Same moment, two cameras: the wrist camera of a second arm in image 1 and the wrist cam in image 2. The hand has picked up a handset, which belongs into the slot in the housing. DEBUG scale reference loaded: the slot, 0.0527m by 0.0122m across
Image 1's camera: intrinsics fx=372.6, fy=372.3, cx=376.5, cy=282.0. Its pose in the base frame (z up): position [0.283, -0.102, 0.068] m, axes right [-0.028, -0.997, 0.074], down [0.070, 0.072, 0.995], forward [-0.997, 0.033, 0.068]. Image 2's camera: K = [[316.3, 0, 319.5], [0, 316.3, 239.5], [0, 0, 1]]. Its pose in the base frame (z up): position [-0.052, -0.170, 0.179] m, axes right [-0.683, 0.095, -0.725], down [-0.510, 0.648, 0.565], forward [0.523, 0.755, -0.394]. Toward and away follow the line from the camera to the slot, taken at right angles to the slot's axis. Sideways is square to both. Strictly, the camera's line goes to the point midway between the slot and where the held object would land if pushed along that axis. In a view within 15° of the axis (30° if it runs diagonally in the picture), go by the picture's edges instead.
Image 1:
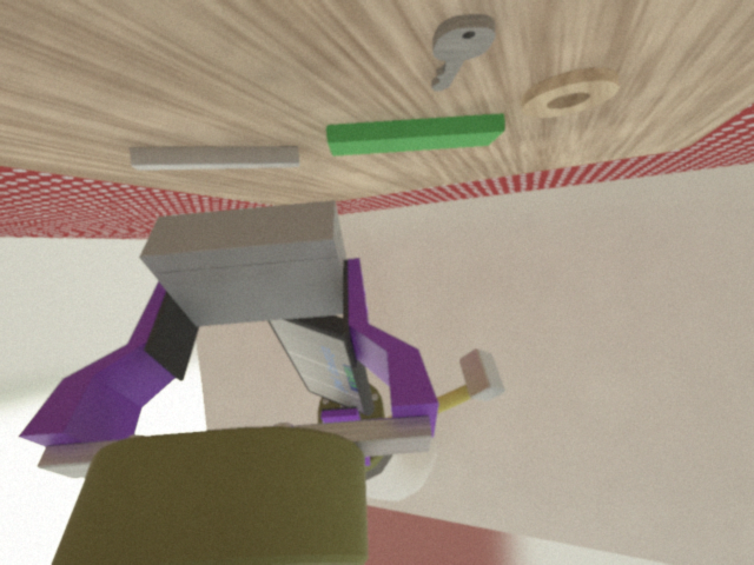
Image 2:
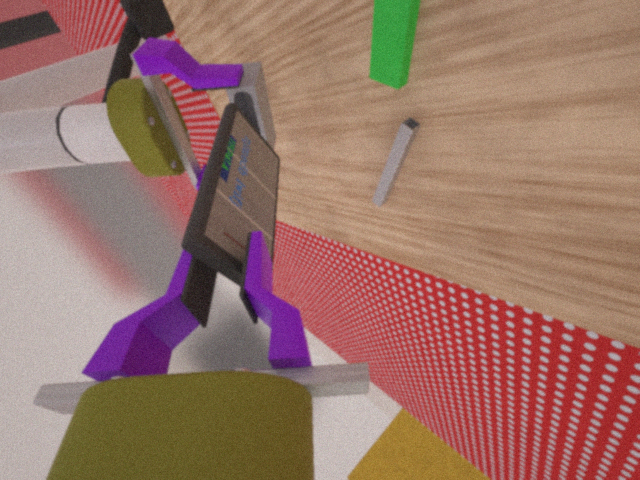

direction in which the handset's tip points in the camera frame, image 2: [-0.04, -0.76, 0.65]
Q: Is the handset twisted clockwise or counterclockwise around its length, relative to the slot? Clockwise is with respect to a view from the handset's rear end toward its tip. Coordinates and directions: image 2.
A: counterclockwise
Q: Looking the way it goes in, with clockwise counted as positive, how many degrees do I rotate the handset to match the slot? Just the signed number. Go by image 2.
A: +26
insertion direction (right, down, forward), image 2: [0.00, -0.76, 0.65]
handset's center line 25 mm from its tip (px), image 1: (316, 340)
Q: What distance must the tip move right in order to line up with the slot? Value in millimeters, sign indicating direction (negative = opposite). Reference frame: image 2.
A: -3.0
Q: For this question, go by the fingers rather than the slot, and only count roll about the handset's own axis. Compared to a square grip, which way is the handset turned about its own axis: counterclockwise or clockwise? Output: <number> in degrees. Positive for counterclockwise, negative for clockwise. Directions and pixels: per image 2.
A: 26
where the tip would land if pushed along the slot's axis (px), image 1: (294, 286)
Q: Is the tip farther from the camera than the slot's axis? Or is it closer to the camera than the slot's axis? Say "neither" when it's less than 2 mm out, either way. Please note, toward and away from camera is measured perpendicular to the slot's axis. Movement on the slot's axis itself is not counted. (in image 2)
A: closer
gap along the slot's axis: 19.9 mm
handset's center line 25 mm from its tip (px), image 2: (250, 158)
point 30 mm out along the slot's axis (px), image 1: (294, 339)
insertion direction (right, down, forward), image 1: [-0.07, -0.63, -0.78]
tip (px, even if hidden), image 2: (254, 135)
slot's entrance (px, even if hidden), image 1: (276, 300)
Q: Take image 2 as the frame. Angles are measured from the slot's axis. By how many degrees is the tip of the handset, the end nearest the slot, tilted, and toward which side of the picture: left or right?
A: 2° to the left
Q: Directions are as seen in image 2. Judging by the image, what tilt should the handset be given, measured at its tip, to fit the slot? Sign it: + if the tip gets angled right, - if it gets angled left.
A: 2°
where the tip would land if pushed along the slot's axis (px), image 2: (258, 119)
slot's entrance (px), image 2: (251, 129)
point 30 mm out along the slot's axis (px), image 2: (244, 154)
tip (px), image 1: (305, 313)
